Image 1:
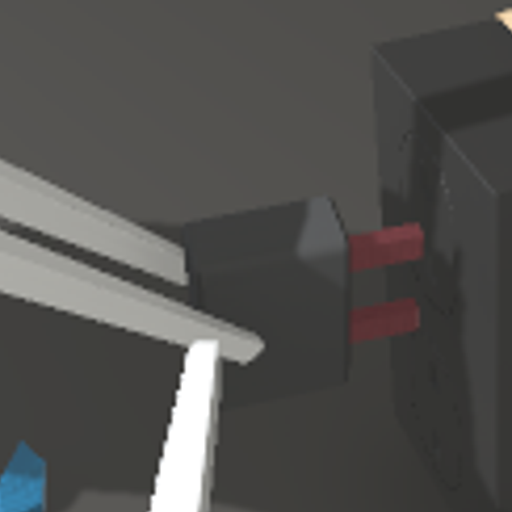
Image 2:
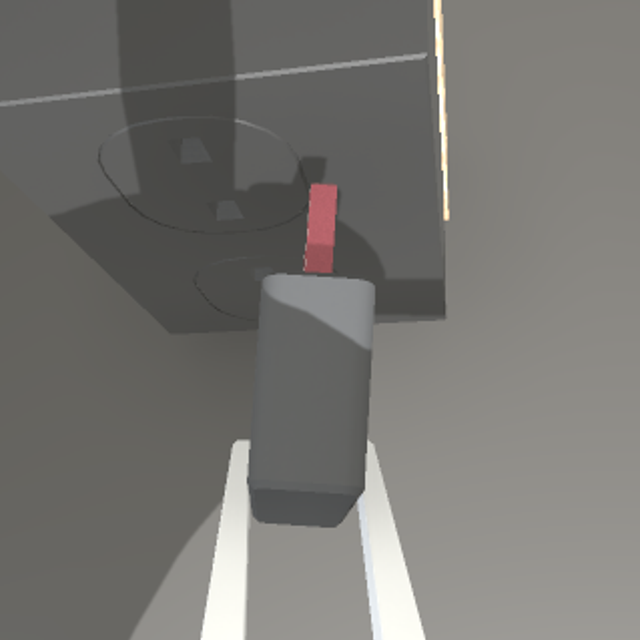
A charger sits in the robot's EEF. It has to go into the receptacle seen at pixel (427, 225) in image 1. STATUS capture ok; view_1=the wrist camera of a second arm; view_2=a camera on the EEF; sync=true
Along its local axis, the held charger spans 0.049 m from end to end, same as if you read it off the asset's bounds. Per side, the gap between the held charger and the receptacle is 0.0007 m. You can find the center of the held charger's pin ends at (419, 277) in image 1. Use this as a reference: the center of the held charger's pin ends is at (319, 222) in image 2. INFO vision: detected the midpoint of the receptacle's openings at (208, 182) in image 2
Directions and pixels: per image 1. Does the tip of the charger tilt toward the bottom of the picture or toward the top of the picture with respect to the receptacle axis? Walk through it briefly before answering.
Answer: Tip at (419, 277)
30 mm back along its center line: (282, 305)
If it were straight, that would be at (284, 311)
The difference has a component of 6.5 px toward the top of the picture
At about 4.8 px/mm, that's 6.5 / 4.8 = 1.4 mm
Its back end leans asin(1.4 / 30) = 3° that way, so its tip points toward the bottom of the picture
Answer: Down
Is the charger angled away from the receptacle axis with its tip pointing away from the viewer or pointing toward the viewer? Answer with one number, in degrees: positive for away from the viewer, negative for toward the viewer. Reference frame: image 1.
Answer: -2
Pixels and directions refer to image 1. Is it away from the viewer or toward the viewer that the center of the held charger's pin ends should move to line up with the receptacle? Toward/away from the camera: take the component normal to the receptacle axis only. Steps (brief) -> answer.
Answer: Image 1: tip at (419, 277), receptacle at (427, 225)
Image 2: tip at (319, 222), receptacle at (208, 182)
Let g be the gap along the axis, d the offset away from image 1's camera, and s the offset downward in image 1
s ≈ 10.6 mm
In image 1 it looks 4.1 mm out along the axis: 0.96 g + 0.28 d = 4.1
In image 2 it looks 18.6 mm across the axis (right is positive): -0.62 d + 0.78 s = 18.6
Solving: g = 9.1 mm, d = -16.7 mm
Answer: Away
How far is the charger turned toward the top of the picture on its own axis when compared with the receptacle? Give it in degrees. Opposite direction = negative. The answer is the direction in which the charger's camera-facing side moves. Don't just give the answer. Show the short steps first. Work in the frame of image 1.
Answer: Across its tip, its midline runs from (416, 271) to (422, 284)
Matched to the receptacle, that would run from (416, 272) to (422, 282)
So it's rolled about 12° toward the bottom of the picture
Answer: -12
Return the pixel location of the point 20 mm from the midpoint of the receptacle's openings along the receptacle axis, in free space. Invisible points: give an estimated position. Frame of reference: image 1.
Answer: (342, 246)
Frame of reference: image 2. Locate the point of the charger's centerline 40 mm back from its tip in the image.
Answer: (304, 458)
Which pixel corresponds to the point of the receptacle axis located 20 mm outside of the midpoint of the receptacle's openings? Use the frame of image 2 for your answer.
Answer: (205, 293)
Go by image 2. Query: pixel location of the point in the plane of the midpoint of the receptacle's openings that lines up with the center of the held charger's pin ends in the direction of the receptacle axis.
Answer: (319, 171)
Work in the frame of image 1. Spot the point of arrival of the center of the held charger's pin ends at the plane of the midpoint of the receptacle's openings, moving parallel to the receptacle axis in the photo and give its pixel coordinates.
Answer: (460, 267)
